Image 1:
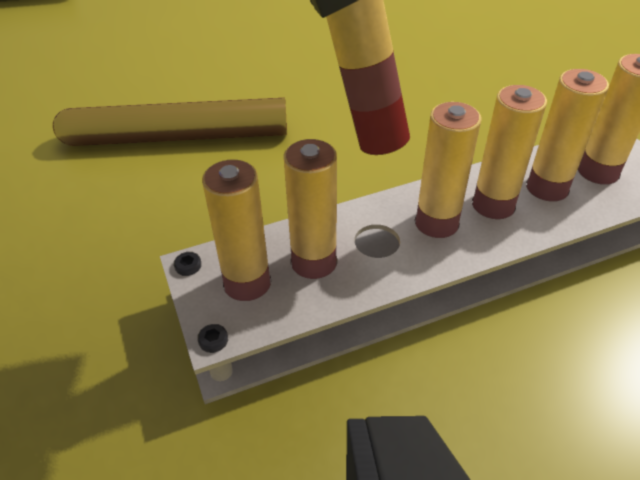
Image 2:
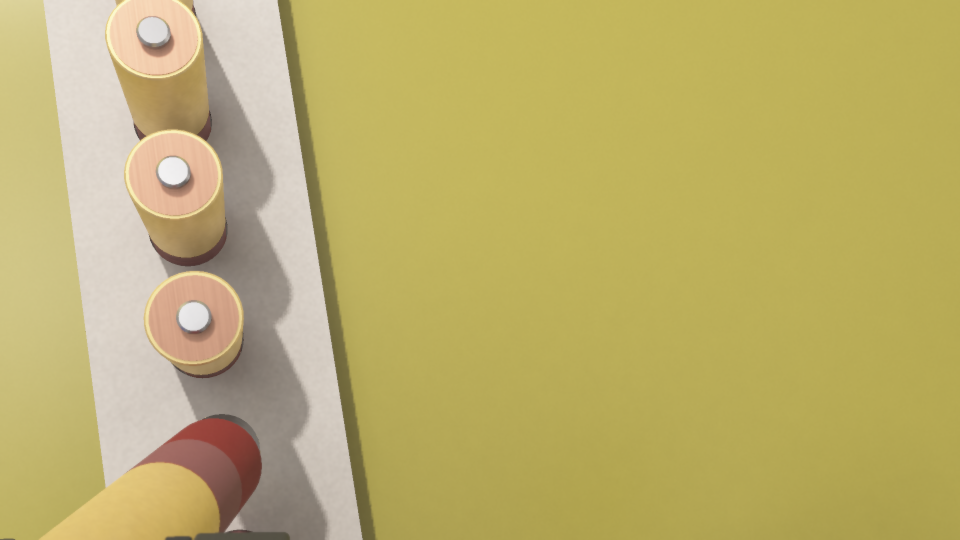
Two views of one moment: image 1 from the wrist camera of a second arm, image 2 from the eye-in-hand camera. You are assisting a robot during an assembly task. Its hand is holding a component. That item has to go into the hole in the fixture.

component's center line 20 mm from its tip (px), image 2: (155, 525)
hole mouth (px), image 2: (220, 453)
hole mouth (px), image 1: (377, 240)
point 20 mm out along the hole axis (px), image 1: (382, 177)
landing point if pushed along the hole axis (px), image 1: (377, 240)
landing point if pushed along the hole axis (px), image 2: (219, 452)
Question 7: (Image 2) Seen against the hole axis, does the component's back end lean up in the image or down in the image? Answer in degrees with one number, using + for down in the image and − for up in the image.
+12
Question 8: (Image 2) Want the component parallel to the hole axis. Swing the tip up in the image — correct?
no
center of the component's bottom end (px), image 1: (385, 142)
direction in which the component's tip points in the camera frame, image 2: [-0.04, -0.05, 1.00]
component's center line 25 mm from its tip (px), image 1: (357, 22)
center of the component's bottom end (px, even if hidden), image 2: (214, 464)
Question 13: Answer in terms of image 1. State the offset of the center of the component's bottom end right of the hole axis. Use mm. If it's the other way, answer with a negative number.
0
